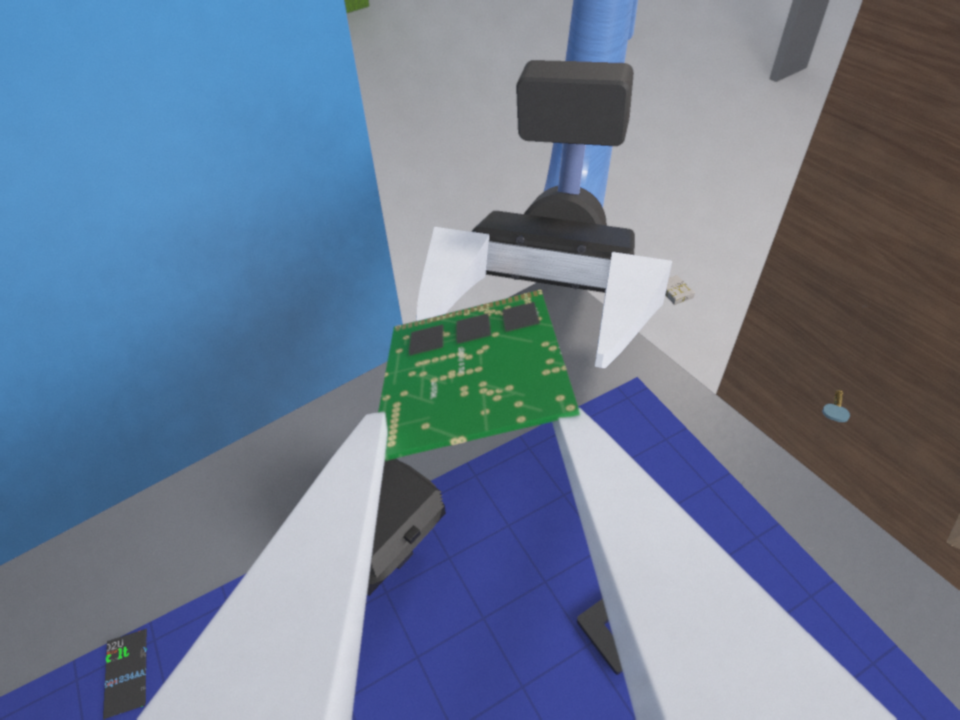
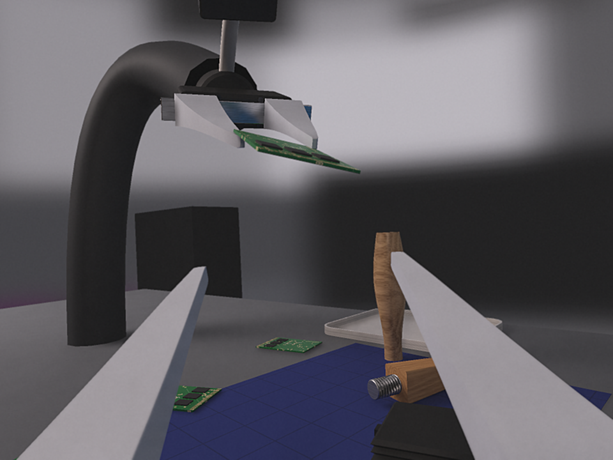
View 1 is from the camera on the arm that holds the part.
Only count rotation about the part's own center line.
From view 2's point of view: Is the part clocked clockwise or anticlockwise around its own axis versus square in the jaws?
clockwise
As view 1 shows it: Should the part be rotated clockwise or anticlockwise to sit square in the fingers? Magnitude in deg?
clockwise, 11°
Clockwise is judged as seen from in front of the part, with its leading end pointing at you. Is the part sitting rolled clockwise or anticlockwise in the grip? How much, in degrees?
clockwise, 11°
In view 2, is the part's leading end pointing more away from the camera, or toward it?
toward
